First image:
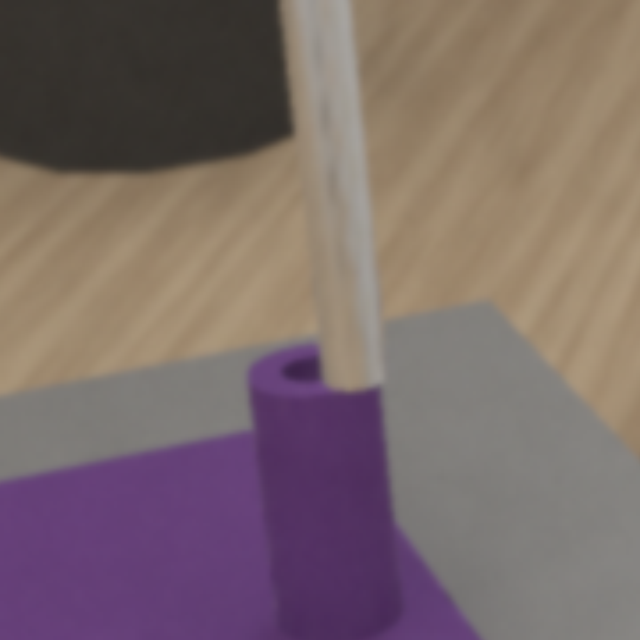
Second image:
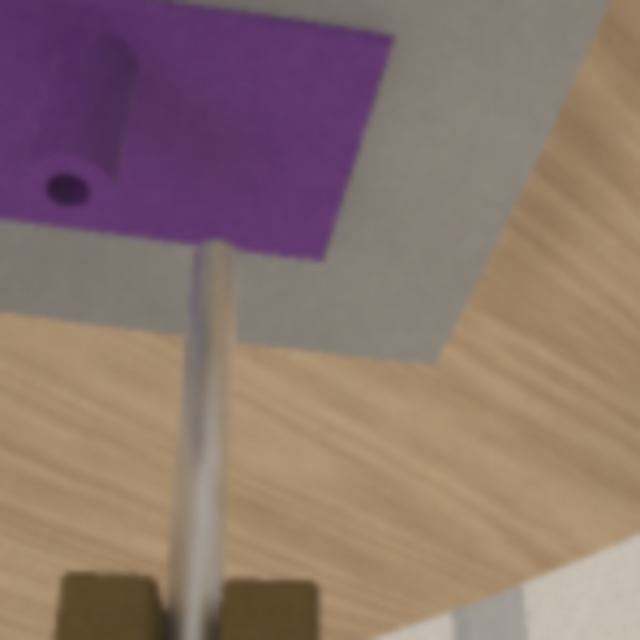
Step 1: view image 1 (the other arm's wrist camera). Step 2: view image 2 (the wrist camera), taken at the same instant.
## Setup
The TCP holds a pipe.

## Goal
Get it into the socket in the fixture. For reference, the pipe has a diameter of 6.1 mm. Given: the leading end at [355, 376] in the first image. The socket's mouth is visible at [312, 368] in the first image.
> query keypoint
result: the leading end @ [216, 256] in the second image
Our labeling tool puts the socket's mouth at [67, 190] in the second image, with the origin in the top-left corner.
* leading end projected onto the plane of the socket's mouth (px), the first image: [363, 449]
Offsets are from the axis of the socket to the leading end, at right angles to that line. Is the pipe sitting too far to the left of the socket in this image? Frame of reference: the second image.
No
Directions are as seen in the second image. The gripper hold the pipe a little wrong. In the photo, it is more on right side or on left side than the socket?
Right side
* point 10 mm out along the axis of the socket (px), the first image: [302, 276]
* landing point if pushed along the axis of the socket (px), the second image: [219, 215]
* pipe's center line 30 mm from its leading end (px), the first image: [322, 68]
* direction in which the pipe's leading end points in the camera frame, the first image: [0.04, 0.91, 0.41]
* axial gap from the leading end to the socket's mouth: 7 mm
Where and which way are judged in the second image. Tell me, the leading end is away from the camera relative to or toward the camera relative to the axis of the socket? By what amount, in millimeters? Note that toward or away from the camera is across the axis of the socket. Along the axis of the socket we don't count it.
0 mm
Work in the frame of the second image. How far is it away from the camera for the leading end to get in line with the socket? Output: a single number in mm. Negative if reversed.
0
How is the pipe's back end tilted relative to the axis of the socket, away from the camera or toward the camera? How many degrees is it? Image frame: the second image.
0.0°
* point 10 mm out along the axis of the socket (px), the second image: [56, 246]
